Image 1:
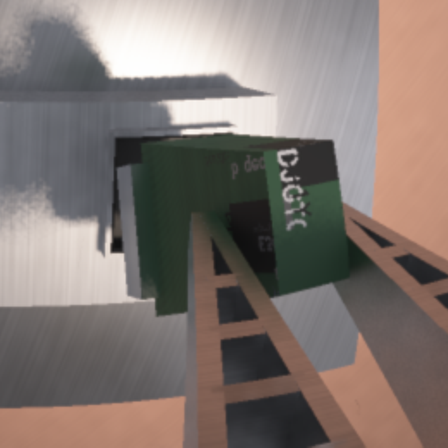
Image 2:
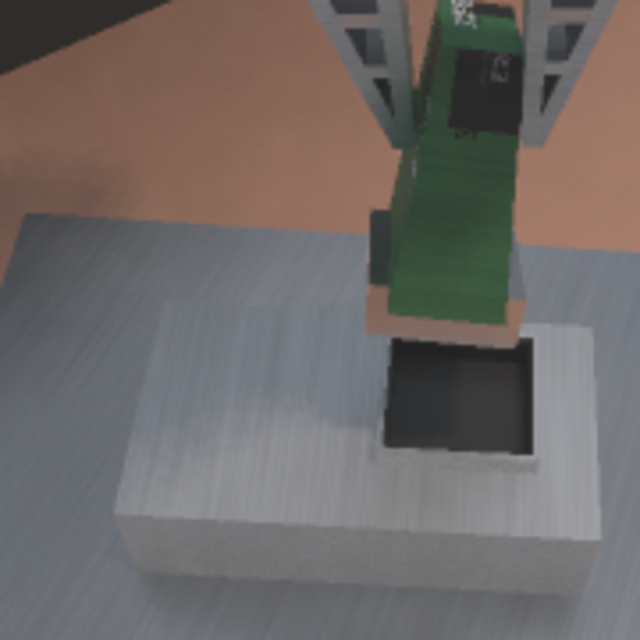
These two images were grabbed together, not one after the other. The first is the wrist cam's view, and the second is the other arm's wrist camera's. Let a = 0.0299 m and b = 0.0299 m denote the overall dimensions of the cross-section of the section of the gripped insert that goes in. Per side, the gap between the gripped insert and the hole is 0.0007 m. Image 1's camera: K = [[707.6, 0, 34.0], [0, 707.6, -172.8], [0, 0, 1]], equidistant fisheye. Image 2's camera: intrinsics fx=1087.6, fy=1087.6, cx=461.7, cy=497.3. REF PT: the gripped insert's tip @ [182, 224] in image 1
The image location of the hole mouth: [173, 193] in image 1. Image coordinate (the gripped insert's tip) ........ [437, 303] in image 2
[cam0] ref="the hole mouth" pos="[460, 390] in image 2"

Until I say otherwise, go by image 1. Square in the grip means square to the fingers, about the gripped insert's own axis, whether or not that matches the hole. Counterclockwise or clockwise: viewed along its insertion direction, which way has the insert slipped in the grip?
It has slipped counterclockwise in the grip.
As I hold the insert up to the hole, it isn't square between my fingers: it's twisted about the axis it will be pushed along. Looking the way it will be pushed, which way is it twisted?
Counterclockwise
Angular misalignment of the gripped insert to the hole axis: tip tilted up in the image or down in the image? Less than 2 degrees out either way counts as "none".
down
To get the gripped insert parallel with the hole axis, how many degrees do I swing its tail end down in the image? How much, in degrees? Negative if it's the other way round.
17
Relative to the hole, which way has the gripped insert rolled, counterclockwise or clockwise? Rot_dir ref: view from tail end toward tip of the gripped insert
counterclockwise
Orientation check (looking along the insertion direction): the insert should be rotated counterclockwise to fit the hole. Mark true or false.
False
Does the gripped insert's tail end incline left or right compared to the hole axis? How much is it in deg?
right, 5 degrees
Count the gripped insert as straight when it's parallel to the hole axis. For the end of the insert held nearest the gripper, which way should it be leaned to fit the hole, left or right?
left
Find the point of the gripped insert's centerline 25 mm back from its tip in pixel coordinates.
[228, 222]
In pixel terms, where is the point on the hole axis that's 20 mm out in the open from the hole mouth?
[196, 213]
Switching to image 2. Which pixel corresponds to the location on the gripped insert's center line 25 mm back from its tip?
[454, 189]
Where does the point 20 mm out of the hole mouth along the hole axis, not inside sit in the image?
[465, 333]
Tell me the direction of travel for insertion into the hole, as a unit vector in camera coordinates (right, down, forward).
[-0.06, 0.52, 0.85]
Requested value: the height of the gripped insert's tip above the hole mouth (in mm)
28.7 mm
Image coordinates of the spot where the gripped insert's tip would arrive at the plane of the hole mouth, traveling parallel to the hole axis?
[432, 387]
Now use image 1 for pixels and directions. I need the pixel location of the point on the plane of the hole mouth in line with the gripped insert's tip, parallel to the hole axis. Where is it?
[150, 194]
